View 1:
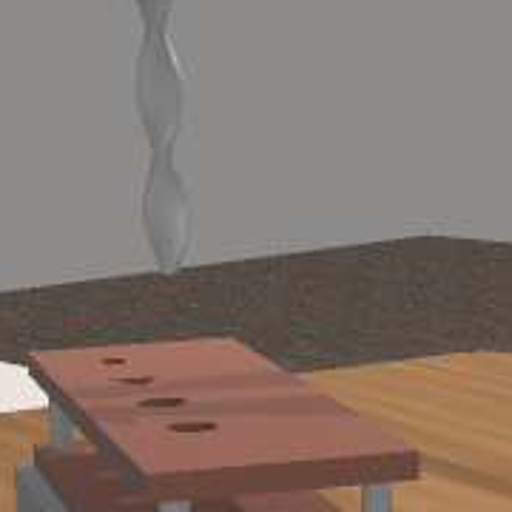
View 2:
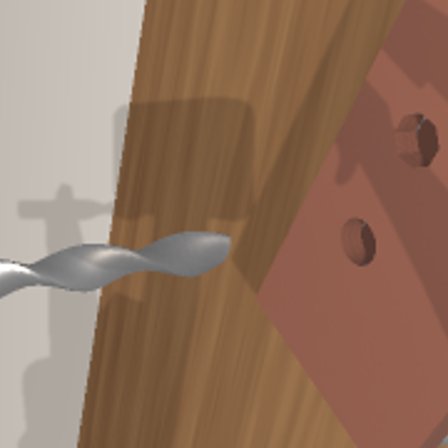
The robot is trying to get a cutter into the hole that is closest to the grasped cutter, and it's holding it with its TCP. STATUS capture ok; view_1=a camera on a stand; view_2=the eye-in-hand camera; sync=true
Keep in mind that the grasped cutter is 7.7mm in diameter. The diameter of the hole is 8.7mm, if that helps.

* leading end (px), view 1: (169, 270)
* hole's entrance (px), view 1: (192, 427)
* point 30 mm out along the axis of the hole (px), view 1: (185, 248)
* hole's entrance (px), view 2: (357, 241)
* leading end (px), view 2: (221, 249)
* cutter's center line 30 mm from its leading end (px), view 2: (61, 271)
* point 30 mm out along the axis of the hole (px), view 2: (217, 260)
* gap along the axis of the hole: 26.7 mm
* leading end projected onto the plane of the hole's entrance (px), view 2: (344, 234)
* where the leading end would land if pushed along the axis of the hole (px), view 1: (175, 429)

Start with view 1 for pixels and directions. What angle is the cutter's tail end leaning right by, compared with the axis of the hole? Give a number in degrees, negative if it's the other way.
-1

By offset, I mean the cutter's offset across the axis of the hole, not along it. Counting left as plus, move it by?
-2.9 mm

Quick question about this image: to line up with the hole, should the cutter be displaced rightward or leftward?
It should be displaced rightward.

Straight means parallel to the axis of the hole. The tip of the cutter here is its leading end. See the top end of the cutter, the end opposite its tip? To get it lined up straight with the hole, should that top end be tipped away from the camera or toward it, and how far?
Away from the camera, 2 degrees.

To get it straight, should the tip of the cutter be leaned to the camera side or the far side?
Lean it 2° to the camera side.

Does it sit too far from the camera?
No.

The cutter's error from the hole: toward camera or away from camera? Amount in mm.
Toward camera, 1.9 mm.

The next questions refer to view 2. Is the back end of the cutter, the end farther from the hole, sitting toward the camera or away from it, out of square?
Away from it

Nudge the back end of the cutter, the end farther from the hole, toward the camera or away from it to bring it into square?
Toward the camera
